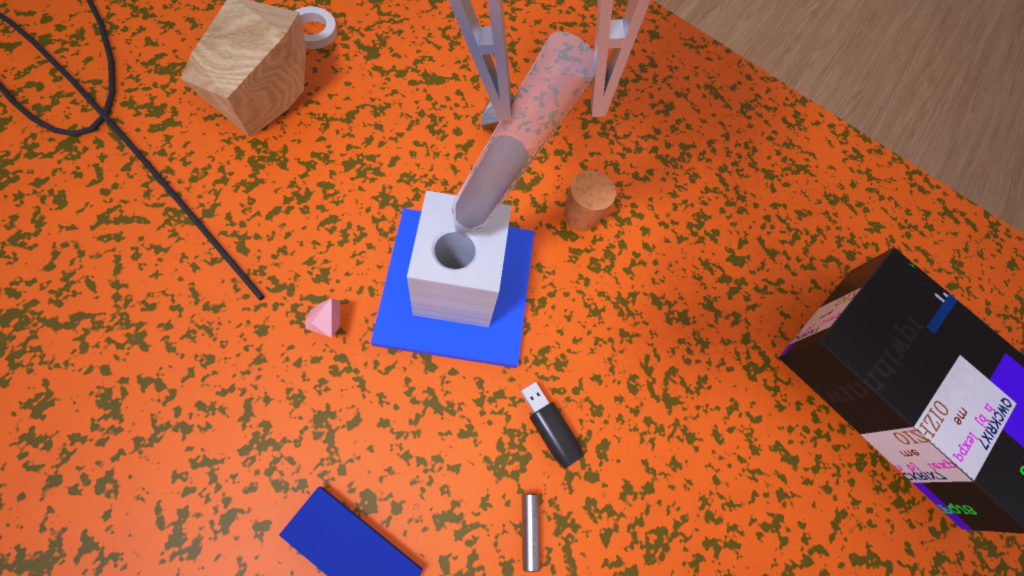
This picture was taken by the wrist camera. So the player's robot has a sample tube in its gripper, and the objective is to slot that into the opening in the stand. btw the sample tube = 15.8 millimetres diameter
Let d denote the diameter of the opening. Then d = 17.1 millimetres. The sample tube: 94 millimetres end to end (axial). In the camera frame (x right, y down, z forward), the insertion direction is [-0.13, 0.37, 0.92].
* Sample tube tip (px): (459, 229)
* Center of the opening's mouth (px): (455, 248)
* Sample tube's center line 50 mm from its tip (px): (507, 156)
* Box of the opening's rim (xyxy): [434, 230, 475, 267]
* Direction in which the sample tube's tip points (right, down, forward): [-0.41, 0.40, 0.82]
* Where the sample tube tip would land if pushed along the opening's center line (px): (458, 232)
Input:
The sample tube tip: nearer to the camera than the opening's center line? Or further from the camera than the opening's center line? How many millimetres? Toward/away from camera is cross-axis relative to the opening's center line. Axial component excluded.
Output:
Further, 7.8 mm
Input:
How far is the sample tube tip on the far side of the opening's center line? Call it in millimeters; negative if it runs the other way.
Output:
7.8
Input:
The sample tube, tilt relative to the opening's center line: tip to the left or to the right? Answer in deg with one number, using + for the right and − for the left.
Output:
-16.7
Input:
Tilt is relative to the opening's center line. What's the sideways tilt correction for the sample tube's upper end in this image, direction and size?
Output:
Left, 16.7°
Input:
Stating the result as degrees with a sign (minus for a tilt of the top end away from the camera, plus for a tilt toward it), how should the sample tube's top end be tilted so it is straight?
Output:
+4.4°
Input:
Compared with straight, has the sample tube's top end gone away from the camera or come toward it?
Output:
Away
